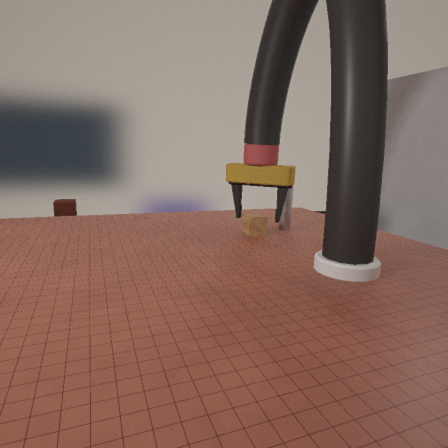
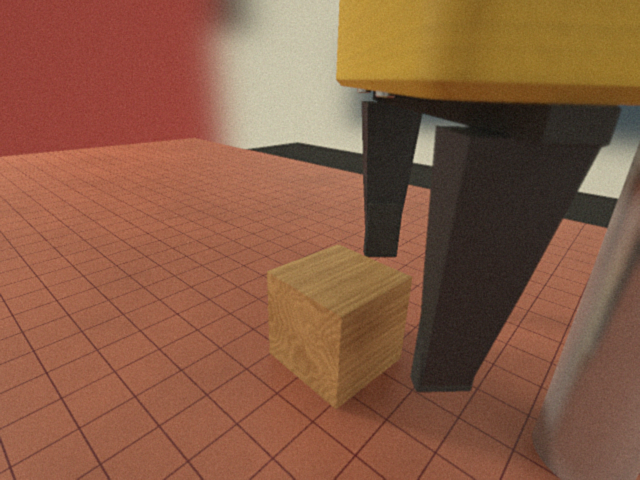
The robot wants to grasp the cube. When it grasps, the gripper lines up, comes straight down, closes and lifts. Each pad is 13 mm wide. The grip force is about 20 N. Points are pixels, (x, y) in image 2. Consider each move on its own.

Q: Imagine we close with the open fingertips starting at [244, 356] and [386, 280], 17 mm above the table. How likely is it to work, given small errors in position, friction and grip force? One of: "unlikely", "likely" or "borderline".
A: likely

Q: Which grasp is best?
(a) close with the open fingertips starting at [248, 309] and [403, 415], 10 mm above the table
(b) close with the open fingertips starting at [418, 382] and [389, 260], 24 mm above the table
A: (a)

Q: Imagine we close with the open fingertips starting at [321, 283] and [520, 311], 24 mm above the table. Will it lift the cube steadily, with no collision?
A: No

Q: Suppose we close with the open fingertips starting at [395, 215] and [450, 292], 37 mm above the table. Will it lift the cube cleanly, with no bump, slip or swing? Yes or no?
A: No

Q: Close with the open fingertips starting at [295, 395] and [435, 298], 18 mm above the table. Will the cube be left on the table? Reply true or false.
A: false

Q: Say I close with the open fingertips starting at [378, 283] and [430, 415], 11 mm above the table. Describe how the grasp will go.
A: It slips out as the fingers close.

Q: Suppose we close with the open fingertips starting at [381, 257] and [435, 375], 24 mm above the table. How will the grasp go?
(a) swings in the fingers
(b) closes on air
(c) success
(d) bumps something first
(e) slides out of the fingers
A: e
